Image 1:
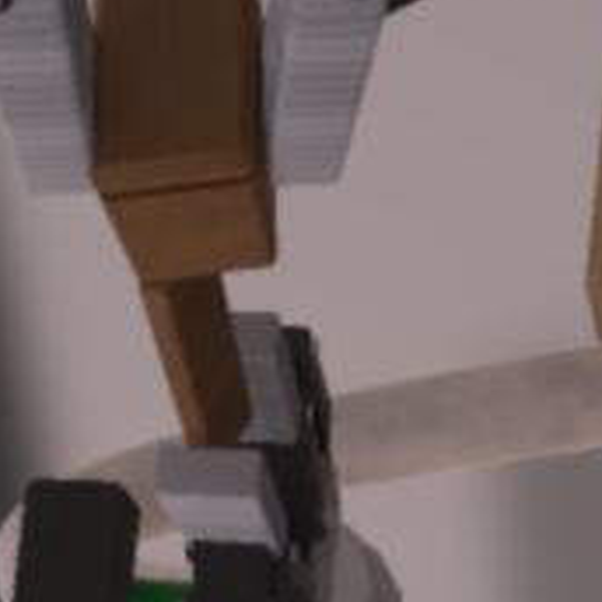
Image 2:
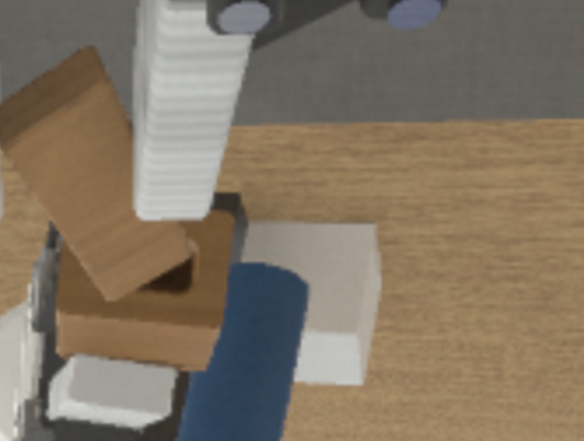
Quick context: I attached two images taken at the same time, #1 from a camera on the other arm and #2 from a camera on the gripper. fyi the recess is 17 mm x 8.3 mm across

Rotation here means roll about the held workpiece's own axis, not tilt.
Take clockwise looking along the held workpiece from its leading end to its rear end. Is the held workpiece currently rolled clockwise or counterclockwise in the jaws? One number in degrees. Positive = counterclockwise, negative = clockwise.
-21
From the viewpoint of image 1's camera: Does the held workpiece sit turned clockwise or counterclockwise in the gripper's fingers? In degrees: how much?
clockwise, 21°
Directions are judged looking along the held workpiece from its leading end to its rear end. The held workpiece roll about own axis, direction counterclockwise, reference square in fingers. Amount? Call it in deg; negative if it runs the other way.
-21
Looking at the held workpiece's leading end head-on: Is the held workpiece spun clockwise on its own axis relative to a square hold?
yes
